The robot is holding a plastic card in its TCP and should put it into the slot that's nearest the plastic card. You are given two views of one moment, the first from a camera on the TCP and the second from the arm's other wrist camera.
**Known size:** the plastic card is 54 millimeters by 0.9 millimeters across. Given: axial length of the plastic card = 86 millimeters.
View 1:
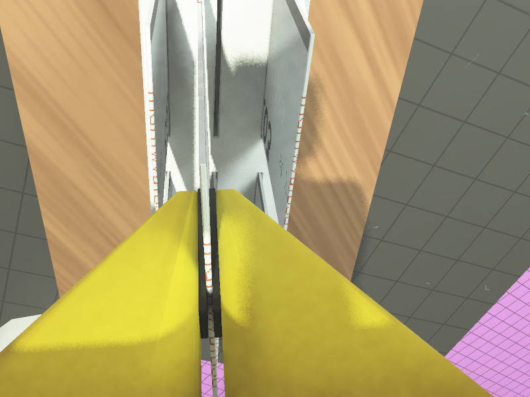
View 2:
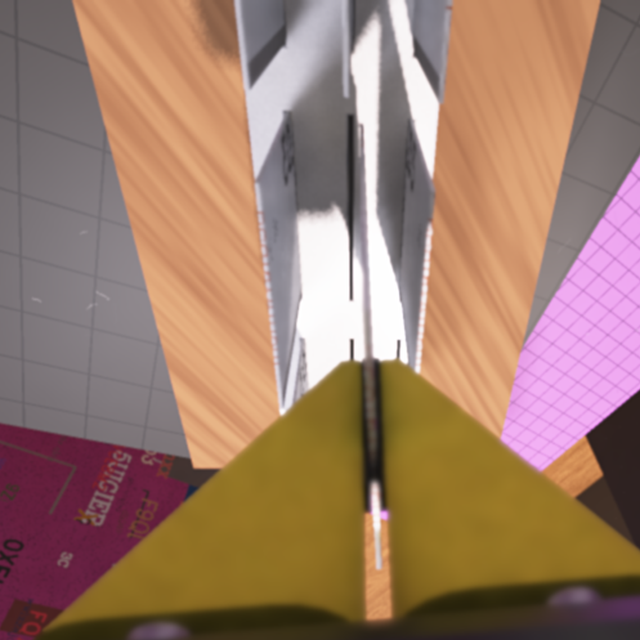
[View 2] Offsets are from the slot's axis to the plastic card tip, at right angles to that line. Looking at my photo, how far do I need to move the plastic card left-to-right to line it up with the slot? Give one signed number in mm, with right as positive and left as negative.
-4.4 mm
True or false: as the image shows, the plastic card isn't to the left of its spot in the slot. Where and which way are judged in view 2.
True
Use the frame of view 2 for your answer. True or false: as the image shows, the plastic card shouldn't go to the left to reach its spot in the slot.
False
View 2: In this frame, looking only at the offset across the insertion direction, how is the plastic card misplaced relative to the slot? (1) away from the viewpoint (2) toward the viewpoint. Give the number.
2
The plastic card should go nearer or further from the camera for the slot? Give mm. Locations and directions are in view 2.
Further, 1.2 mm.
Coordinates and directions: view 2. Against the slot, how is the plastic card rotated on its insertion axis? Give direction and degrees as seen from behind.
Anticlockwise 3°
